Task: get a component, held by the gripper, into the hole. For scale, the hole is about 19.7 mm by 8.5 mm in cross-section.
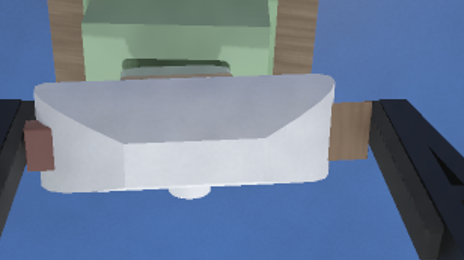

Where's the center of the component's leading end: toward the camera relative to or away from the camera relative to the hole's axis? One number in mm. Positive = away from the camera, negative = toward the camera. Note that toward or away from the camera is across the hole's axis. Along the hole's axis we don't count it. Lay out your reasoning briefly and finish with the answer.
Tip at [172, 80], hole at [175, 79]
Gap along the axis ≈ 6.4 mm
Pushed straight in, it lands at [175, 63]
Its miss has a component of 16.0 px toward the camera
Scale that way ≈ 4.81 px/mm
Offset = 16.0 / 4.81 = 3.3 mm
Final answer: -3.3

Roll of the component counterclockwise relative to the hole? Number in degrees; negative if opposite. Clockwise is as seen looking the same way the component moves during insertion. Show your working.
Across its tip, its midline runs from [134, 82] to [210, 79]
Matched to the hole, that would run from [134, 82] to [210, 79]
So it's rolled about 0°
Final answer: 0

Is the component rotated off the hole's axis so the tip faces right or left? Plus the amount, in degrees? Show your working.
Tip at [172, 80]
30 mm back along its center line: [190, 147]
If it were straight, that would be at [159, 184]
The difference has a component of 26.2 px right
At about 7.17 px/mm, that's 26.2 / 7.17 = 3.7 mm
Its rear end leans asin(3.7 / 30) = 7° that way, so its tip points left
Final answer: Left, 7 degrees

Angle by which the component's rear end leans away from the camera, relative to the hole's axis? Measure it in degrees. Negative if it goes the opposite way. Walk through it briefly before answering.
If it were straight, the component would be seen about 30° from end-on
It's seen about 18° from end-on
Its rear end leans 30 - 18 = 12° toward the camera, so its tip points away from the camera
Final answer: -12

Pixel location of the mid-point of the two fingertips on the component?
[200, 112]

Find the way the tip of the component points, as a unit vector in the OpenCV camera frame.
[-0.09, -0.37, 0.92]

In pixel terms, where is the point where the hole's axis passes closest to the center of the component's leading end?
[173, 97]
